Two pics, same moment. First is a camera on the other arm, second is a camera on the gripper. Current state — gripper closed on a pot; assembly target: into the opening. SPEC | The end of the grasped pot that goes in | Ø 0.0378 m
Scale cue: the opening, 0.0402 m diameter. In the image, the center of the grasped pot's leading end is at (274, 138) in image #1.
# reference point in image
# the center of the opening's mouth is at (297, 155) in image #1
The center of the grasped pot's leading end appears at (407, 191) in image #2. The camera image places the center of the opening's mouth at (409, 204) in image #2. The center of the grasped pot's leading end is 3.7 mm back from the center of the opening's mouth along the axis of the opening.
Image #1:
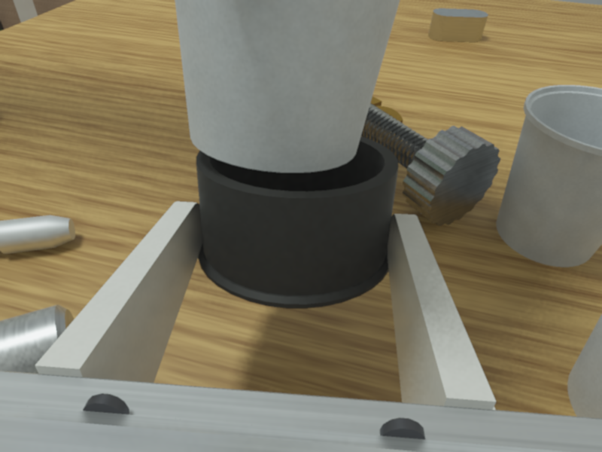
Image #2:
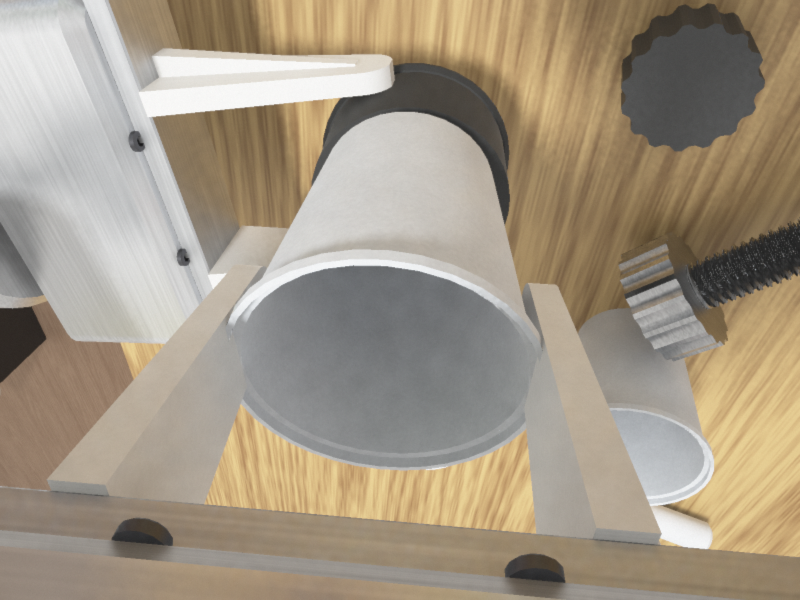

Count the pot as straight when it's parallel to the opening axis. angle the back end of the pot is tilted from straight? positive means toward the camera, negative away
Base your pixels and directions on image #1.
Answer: +2°

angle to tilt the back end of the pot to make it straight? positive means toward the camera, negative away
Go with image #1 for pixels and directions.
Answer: -2°

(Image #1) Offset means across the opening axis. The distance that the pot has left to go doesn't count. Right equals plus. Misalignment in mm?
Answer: -5 mm

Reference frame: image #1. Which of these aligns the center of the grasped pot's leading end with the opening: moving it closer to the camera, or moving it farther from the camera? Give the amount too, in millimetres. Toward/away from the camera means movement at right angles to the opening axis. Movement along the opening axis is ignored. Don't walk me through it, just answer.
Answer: 1 mm closer

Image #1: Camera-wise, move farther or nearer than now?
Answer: Nearer
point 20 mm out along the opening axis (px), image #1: (299, 65)
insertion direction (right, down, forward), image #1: [-0.02, 0.88, 0.47]
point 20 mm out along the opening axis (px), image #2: (403, 252)
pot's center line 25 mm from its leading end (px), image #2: (398, 263)
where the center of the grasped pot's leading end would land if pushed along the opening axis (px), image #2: (408, 183)
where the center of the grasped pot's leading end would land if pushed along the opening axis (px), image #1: (274, 153)
